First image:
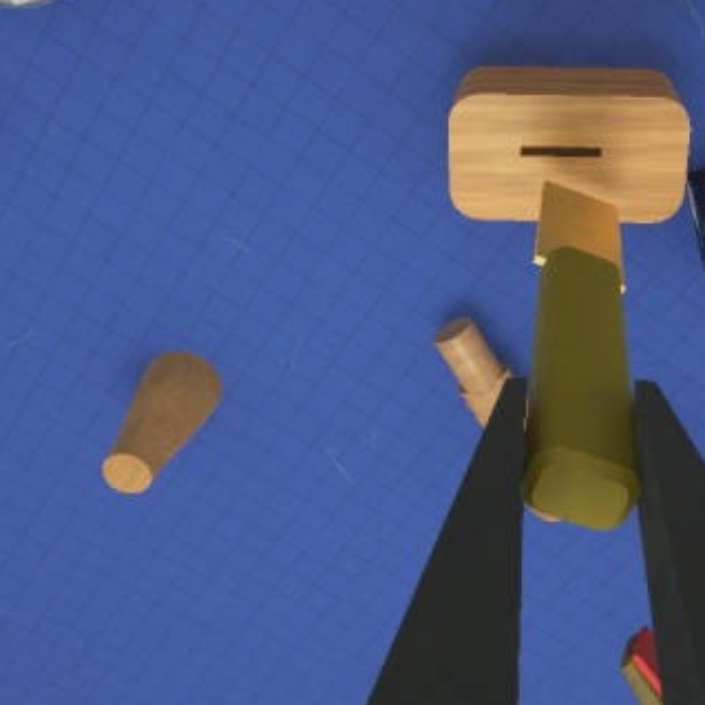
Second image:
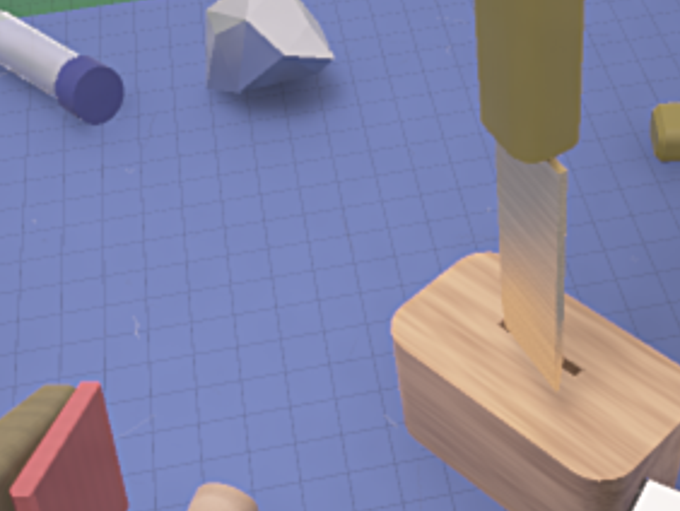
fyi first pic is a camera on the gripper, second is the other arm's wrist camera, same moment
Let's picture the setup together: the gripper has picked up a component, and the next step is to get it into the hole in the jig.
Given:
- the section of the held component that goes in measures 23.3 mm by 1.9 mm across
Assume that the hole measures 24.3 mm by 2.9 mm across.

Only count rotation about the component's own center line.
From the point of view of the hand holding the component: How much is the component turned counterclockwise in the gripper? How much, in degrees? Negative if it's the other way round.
-19
